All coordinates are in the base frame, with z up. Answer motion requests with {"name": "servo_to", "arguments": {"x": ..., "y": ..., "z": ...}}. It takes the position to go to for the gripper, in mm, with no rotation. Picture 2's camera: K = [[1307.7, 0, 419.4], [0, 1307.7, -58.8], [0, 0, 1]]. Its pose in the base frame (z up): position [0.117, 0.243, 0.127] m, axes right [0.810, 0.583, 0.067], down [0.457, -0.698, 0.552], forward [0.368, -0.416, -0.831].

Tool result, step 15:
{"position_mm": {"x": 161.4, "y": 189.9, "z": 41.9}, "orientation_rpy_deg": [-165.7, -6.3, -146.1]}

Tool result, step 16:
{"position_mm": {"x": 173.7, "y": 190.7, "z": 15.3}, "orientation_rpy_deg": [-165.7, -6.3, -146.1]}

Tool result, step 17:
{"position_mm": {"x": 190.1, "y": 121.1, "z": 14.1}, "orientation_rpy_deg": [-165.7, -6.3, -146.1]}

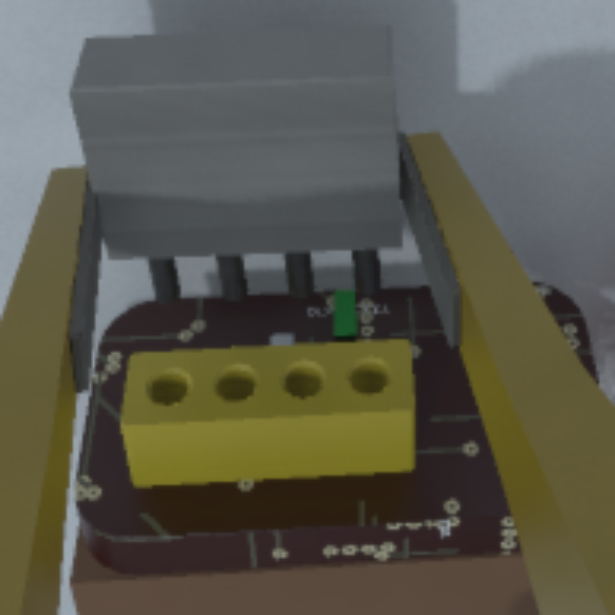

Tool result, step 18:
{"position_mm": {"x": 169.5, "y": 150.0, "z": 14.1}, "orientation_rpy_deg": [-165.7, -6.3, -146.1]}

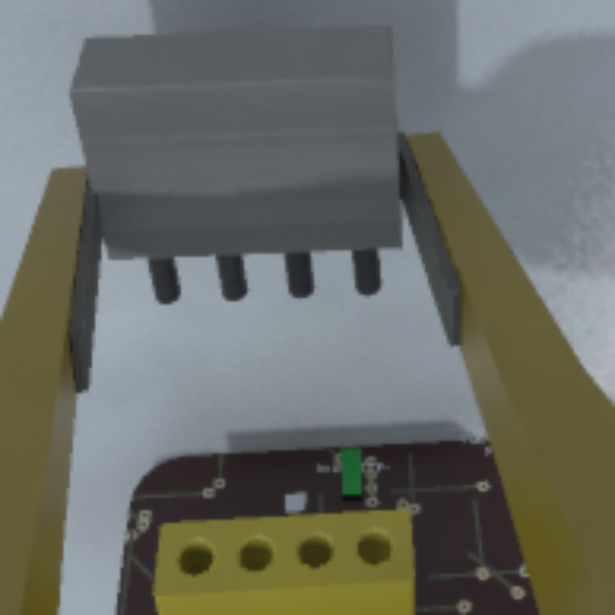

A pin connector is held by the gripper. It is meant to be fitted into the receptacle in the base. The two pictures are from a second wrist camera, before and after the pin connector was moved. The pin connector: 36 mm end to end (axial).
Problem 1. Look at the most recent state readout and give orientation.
[-165.7, -6.3, -146.1]
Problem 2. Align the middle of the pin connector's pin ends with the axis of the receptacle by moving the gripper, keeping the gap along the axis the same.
{"name": "servo_to", "arguments": {"x": 169.3, "y": 149.9, "z": 20.1}}
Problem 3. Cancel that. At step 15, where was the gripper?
{"x": 161.4, "y": 189.9, "z": 41.9}
